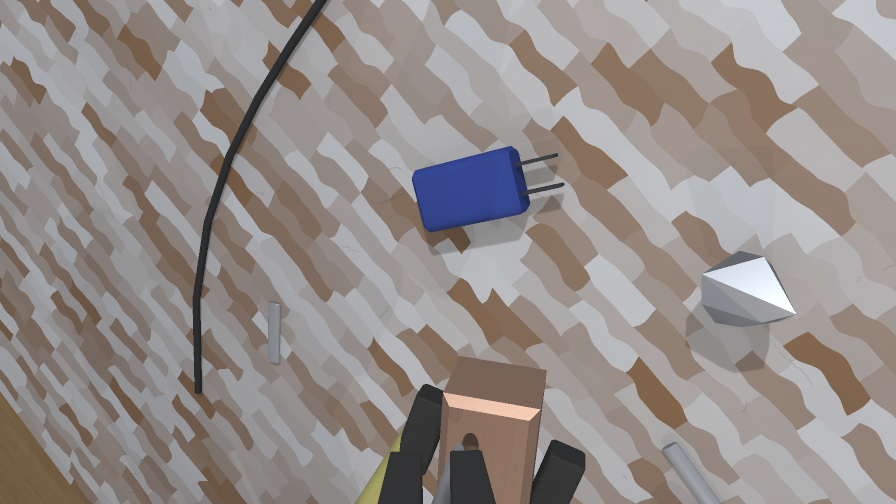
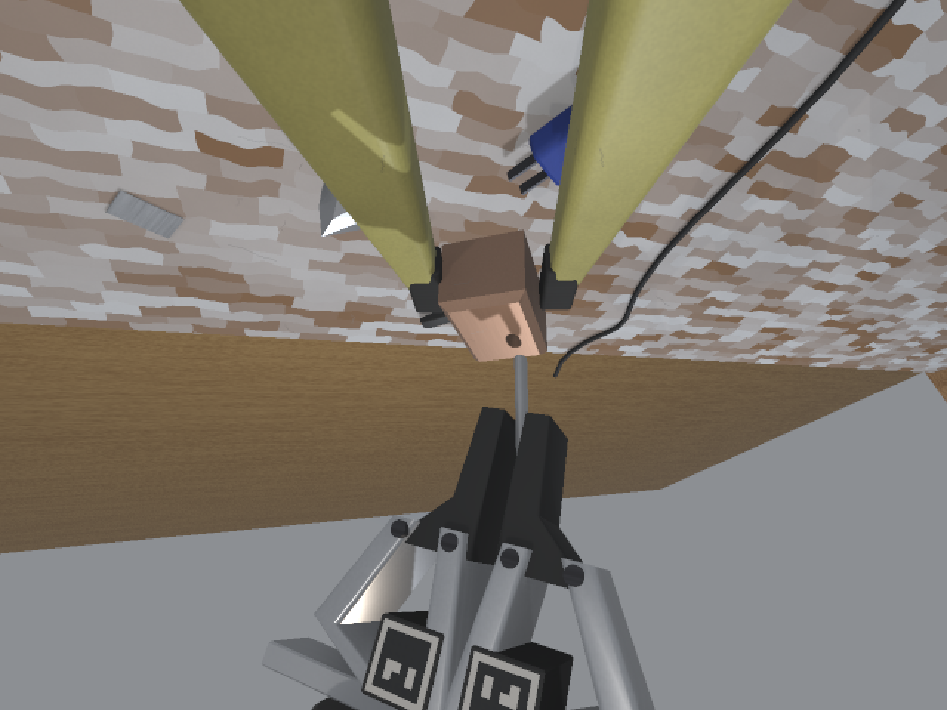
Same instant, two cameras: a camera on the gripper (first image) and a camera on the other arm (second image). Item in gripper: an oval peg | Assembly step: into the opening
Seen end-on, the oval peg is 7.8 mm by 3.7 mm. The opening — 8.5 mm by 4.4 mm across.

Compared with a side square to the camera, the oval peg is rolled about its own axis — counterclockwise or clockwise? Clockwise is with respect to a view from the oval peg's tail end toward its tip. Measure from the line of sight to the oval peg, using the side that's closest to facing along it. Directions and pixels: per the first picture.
Counterclockwise
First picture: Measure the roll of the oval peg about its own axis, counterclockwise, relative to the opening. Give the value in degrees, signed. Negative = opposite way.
-2.4
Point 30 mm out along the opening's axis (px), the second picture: (514, 433)
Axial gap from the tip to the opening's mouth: 6.0 mm
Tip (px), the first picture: (457, 457)
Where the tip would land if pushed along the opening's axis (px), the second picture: (520, 341)
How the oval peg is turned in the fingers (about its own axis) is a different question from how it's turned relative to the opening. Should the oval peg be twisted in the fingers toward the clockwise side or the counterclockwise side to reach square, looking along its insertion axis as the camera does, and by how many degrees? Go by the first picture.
the counterclockwise side, 8.4 degrees
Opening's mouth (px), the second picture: (513, 341)
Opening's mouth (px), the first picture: (469, 447)
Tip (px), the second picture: (520, 358)
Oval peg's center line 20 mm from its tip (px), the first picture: (443, 497)
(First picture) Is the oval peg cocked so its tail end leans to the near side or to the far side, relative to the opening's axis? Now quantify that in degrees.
Near side, 10.4 degrees
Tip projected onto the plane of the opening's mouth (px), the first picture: (462, 443)
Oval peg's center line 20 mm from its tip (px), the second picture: (522, 423)
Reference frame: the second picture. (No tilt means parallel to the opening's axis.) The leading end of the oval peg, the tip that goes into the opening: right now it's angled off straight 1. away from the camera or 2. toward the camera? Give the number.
2
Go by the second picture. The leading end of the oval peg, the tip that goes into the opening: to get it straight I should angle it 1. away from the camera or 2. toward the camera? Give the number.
1
